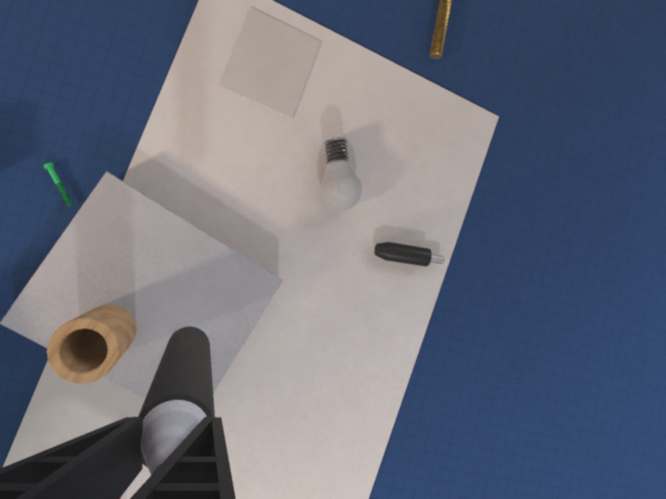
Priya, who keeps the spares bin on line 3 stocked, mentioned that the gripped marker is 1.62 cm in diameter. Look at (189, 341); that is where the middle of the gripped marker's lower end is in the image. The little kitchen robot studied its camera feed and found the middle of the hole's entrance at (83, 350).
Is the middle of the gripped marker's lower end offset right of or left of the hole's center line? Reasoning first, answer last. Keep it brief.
Leading end at (189, 341), hole at (83, 350)
Gap along the axis ≈ 1.1 mm
Pushed straight in, it lands at (189, 340)
Its miss has a component of 106.4 px right
Scale that way ≈ 2.6 px/mm
Offset = 106.4 / 2.6 = 40.9 mm
Answer: Right
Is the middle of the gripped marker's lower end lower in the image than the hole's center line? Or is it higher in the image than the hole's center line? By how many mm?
2.1 mm higher
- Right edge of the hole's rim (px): (107, 349)
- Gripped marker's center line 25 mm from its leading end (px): (187, 352)
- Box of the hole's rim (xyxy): [59, 329, 107, 372]
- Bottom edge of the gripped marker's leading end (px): (189, 358)
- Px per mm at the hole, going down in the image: 2.5
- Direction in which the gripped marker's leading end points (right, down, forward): [-0.26, 0.01, 0.97]
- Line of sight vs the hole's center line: 16°
